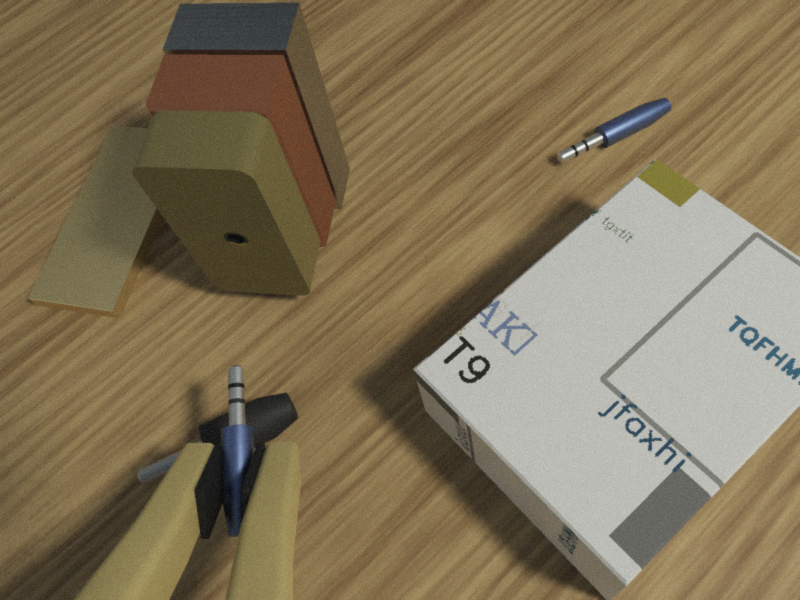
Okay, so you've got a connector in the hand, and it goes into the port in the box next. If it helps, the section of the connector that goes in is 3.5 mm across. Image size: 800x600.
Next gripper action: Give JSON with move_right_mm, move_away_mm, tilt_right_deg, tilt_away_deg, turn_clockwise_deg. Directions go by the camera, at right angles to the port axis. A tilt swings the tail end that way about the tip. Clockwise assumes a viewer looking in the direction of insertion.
{"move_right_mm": -7.3, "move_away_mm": -2.2, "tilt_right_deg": -14, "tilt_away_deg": 1, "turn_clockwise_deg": 0}
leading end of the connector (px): x=235, y=366
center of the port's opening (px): x=236, y=238
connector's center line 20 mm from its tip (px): x=237, y=456
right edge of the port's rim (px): x=244, y=241
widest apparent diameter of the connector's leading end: 11 px
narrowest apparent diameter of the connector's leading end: 4 px
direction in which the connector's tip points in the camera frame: [-0.11, -0.92, 0.39]
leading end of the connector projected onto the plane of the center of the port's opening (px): x=265, y=251
